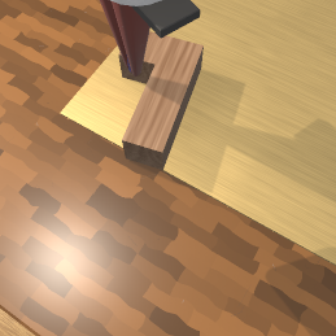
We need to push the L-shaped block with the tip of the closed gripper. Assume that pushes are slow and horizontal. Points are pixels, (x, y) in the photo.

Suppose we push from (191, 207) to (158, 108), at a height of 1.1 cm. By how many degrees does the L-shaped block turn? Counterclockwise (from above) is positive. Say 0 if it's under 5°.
-29
